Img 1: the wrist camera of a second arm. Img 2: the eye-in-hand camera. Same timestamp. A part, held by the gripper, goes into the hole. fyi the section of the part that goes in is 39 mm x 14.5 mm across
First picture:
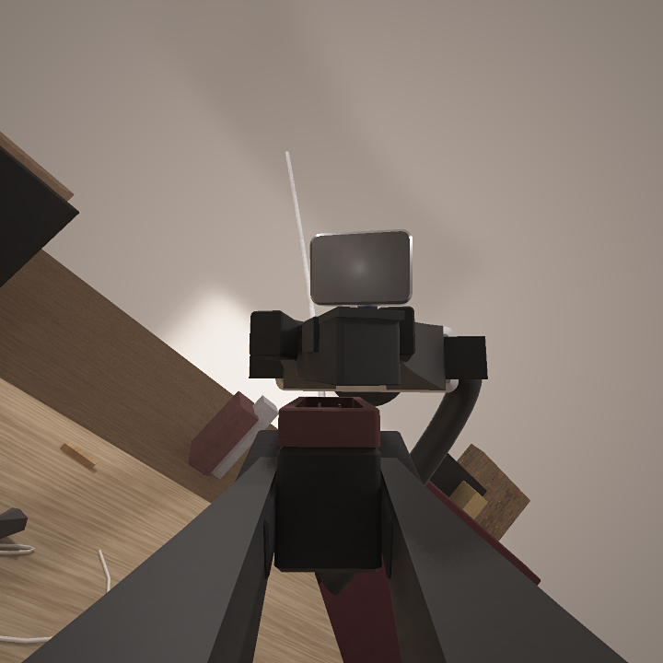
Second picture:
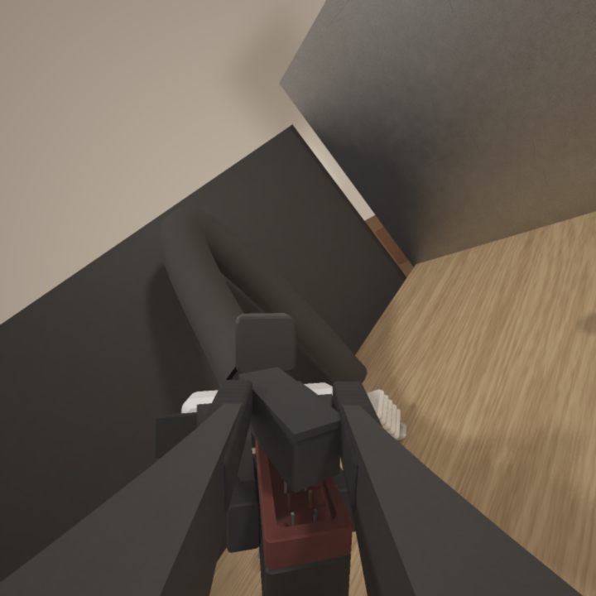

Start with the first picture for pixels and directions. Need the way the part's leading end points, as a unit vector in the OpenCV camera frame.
[-0.01, 0.99, -0.10]

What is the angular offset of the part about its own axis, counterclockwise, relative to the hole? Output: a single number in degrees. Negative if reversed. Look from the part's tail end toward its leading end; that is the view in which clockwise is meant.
18

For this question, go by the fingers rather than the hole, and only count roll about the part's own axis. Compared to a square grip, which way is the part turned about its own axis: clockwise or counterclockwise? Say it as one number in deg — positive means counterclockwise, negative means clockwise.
28

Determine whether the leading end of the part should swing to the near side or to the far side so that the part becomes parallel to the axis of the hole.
Near side

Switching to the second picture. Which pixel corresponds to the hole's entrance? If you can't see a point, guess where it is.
(293, 464)

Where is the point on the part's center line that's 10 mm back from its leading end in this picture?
(284, 411)

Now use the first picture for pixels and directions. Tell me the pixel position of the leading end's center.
(339, 381)

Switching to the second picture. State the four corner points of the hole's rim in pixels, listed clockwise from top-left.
(263, 428), (304, 424), (338, 518), (277, 528)

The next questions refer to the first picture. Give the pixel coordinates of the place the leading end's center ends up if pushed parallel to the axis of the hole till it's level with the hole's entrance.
(339, 402)

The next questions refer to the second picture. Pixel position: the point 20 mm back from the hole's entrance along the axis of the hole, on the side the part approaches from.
(294, 402)

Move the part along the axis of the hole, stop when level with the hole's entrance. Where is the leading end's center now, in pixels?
(283, 457)

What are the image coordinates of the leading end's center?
(284, 442)

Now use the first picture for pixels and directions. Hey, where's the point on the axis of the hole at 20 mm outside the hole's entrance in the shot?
(329, 327)

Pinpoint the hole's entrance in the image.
(329, 401)

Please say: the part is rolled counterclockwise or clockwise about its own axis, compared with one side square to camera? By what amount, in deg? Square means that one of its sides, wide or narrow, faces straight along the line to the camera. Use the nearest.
20° counterclockwise

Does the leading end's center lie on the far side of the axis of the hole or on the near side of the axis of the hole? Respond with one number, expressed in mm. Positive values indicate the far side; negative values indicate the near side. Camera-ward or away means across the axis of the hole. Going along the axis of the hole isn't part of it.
-3.4

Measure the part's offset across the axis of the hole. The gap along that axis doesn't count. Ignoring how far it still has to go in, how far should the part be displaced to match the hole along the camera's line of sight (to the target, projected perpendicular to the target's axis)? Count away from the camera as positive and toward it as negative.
+3.4 mm

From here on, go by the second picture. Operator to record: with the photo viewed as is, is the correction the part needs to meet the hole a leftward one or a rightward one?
Rightward

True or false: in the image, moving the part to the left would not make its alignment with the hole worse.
False

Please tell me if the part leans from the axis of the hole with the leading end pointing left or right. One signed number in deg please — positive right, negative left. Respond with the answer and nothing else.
0
